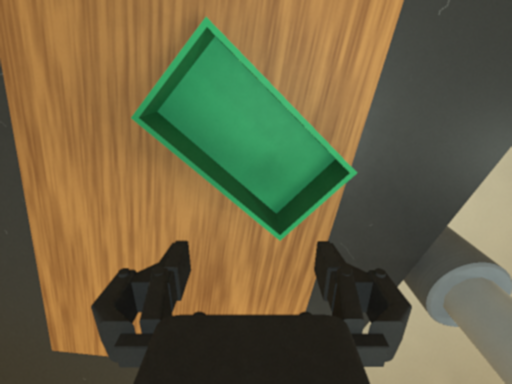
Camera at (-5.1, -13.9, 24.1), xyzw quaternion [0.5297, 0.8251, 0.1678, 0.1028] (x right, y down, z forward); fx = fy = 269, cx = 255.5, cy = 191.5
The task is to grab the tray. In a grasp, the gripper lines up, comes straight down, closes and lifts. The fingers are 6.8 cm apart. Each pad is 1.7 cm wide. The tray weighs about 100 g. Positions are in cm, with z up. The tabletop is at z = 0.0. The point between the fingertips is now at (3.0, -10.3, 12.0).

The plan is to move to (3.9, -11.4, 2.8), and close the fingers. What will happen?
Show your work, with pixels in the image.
Open fingertips: (196, 195) and (275, 195)
Their height above the table: 2.8 cm
Way in: clear.
The fingers overlap it by 1.5 cm from their tips.
Width at the pads: 2.5 cm
Once gripped, the pads press on it head-on.
Weight: about 100 g
Center of mass: (249, 139), 4.7 cm horizontally from the middle of where it's gripped
The pads can hold that.
Answer: It's held firmly, and lifts cleanly.

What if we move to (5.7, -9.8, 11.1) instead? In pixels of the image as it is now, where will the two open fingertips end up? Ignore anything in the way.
(185, 284) and (297, 284)

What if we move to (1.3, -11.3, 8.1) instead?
(197, 194) and (301, 194)

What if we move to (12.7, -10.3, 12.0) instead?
(141, 366) and (243, 366)

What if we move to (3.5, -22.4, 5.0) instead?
(46, 144) and (142, 144)
